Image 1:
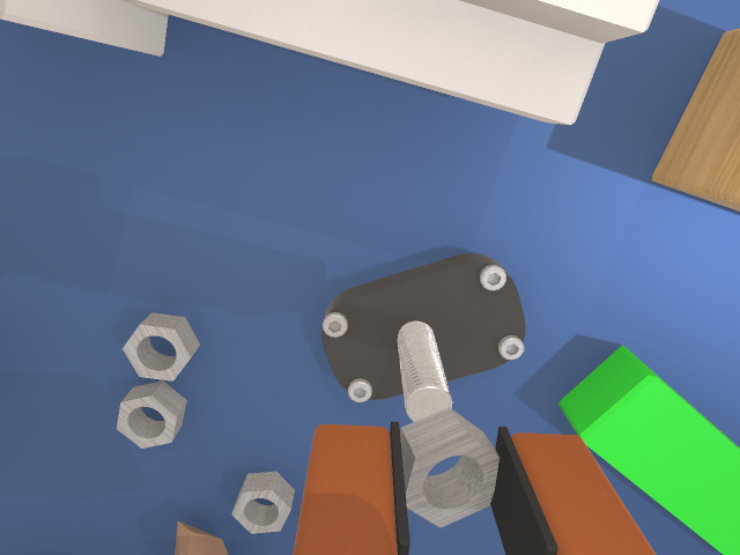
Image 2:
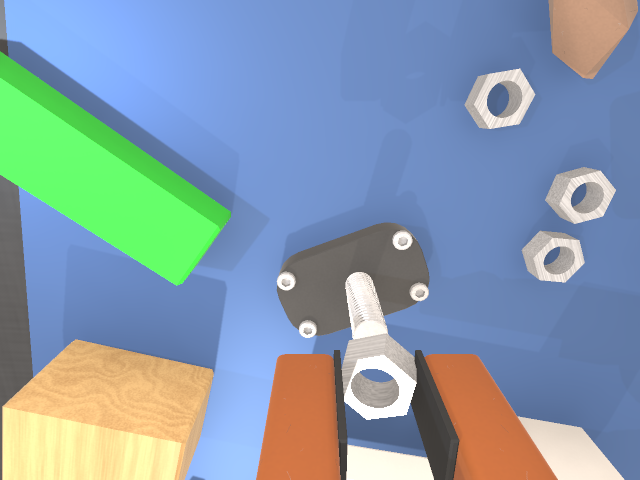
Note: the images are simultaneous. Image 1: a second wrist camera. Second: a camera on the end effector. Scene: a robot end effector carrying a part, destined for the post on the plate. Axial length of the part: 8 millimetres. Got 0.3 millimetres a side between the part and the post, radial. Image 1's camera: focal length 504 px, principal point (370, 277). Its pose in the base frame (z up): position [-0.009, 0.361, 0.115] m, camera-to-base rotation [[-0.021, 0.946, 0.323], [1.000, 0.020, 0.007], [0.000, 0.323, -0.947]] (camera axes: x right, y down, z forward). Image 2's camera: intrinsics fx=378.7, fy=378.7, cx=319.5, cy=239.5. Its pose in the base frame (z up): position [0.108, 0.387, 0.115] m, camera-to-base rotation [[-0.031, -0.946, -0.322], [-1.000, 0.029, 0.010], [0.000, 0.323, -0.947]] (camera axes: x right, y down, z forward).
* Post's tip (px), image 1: (429, 407)
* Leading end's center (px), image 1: (436, 450)
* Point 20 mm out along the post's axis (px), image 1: (442, 474)
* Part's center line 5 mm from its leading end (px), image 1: (446, 468)
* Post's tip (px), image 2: (370, 336)
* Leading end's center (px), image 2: (378, 364)
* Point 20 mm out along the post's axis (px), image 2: (382, 387)
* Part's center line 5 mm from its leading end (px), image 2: (376, 378)
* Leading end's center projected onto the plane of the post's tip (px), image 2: (371, 334)
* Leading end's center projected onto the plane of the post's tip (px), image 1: (428, 410)
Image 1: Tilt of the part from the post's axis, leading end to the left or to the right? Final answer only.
Left
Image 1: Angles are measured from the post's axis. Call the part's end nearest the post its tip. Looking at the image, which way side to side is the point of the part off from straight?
Left
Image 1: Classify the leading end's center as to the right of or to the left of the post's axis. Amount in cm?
0.0 cm
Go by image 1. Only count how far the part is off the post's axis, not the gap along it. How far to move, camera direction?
1 mm toward the camera.
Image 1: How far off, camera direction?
1 mm too far from the camera.
